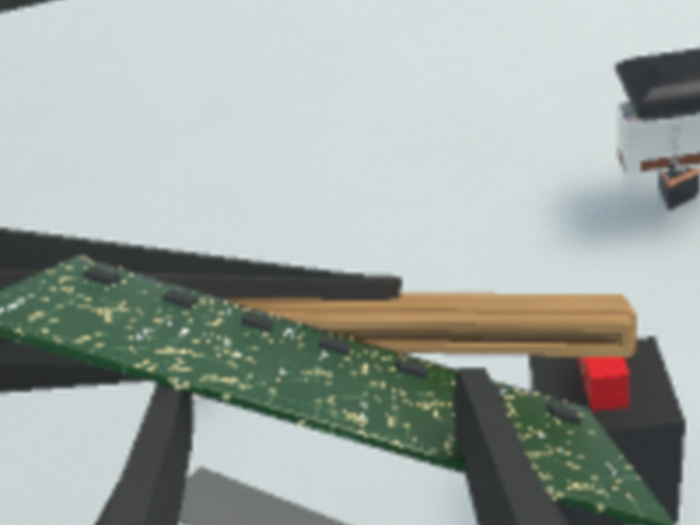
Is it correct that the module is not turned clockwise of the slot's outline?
No
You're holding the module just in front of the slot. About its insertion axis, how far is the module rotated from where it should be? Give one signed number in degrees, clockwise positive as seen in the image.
+18°
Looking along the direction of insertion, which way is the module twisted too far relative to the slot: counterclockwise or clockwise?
clockwise
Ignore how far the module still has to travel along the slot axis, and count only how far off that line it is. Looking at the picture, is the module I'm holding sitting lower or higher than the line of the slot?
higher
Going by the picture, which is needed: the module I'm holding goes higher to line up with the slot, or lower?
lower
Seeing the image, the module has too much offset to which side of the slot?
The left
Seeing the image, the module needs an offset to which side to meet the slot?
The right
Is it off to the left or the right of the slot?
left
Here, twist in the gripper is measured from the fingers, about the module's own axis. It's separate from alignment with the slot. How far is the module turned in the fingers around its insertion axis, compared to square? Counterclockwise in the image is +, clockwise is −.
-18°
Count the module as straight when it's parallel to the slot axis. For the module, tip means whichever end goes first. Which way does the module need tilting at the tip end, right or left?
Right
